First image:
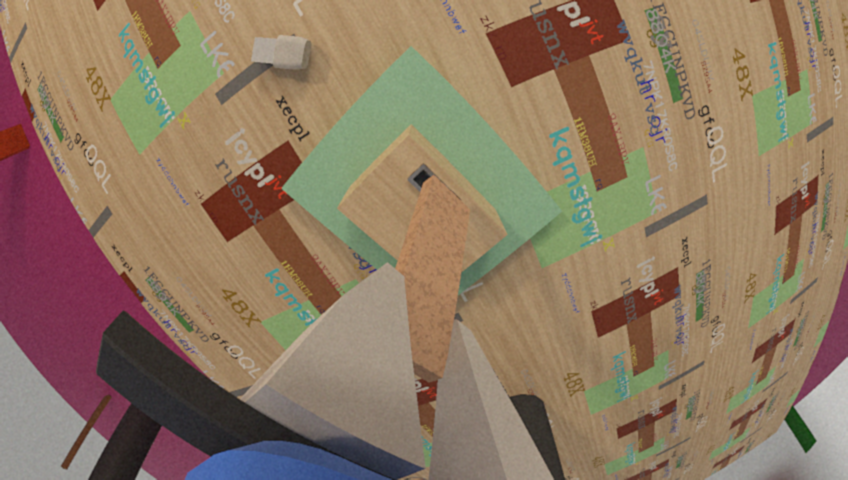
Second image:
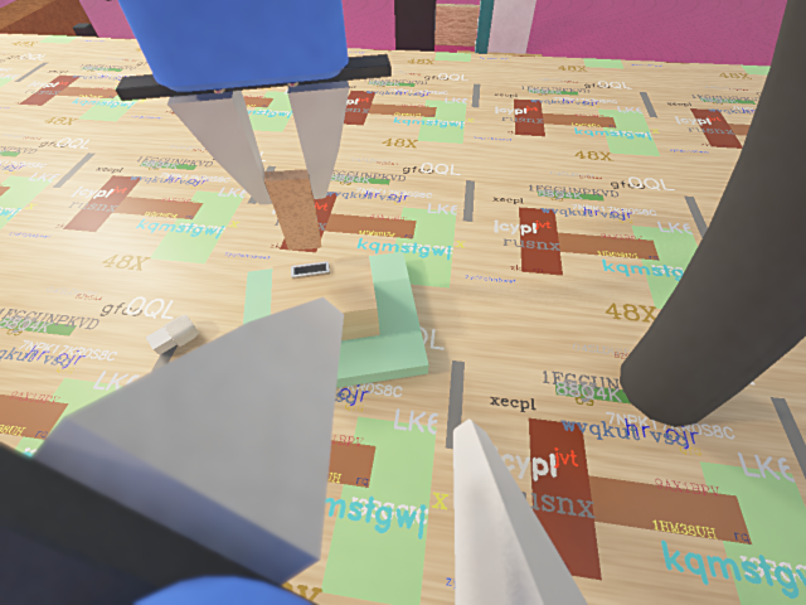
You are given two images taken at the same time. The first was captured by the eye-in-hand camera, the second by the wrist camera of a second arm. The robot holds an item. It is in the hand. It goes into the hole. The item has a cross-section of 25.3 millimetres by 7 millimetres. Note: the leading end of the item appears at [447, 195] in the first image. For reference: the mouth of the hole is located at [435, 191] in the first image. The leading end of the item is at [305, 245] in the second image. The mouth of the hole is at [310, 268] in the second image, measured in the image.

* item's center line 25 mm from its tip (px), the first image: [439, 229]
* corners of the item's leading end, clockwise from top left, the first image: [423, 182], [433, 174], [470, 208], [459, 215]
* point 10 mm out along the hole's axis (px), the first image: [435, 197]
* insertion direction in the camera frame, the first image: [0.00, -0.45, 0.89]
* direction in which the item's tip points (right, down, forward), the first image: [0.18, -0.67, 0.72]
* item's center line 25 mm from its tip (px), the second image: [300, 229]
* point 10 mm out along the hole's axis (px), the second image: [307, 260]
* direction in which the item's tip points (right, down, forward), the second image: [-0.10, 0.33, 0.94]
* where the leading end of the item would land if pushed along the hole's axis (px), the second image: [310, 262]
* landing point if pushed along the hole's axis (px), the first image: [445, 182]
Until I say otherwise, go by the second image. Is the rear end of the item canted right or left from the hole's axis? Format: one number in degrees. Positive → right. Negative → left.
1
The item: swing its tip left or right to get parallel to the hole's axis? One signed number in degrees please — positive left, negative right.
-1
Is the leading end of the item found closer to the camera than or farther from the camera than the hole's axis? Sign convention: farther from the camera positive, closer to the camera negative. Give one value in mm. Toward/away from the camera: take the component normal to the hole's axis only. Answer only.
7
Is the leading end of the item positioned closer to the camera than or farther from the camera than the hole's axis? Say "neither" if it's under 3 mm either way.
farther
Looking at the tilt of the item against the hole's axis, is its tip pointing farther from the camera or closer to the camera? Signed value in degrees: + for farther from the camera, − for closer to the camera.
19
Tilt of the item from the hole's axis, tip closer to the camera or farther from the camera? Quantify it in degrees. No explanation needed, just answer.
19 degrees farther
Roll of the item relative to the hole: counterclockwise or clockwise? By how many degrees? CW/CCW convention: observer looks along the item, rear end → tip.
0 degrees
